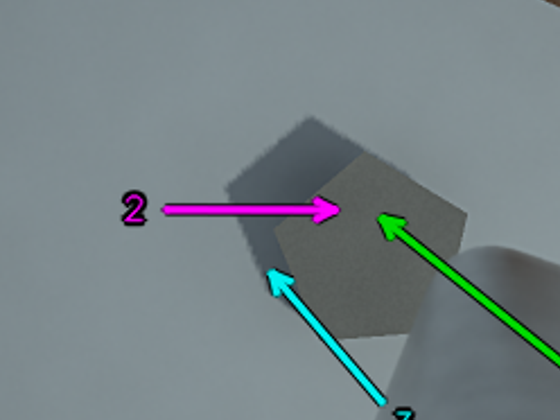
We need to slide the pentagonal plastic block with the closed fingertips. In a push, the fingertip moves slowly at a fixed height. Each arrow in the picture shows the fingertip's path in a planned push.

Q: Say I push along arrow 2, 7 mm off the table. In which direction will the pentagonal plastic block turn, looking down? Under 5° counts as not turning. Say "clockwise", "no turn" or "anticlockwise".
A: clockwise
